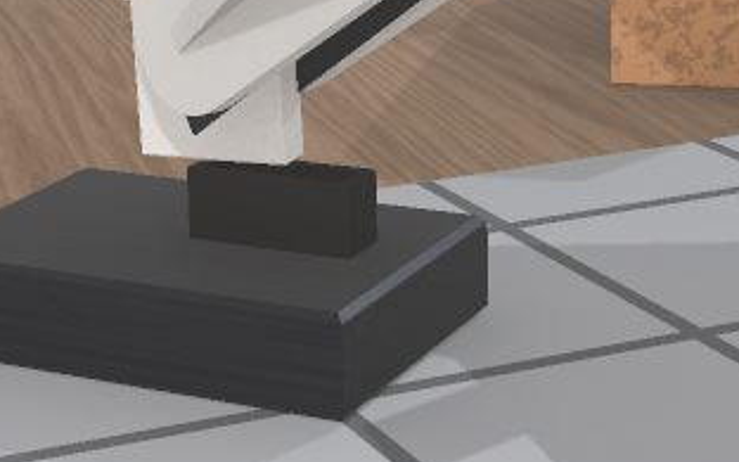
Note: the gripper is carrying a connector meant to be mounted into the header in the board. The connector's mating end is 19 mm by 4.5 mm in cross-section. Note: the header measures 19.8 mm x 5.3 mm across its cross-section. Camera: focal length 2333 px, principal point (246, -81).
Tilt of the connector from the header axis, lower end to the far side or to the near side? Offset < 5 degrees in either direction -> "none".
none
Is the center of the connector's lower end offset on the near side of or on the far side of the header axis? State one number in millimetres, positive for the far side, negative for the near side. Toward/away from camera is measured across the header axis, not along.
-24.6
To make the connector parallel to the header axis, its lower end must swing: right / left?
left
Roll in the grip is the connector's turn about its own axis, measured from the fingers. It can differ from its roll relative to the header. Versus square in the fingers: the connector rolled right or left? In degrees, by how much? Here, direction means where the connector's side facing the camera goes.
22 degrees right
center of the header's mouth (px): (280, 168)
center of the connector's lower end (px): (222, 155)
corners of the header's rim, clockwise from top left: (203, 166), (222, 155), (359, 171), (341, 182)
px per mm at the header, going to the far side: 2.2
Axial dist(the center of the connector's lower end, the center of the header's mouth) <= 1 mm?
no
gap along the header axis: 8.7 mm
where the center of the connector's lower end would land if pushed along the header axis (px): (224, 228)
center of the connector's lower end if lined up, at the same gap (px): (278, 102)
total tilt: 2 degrees
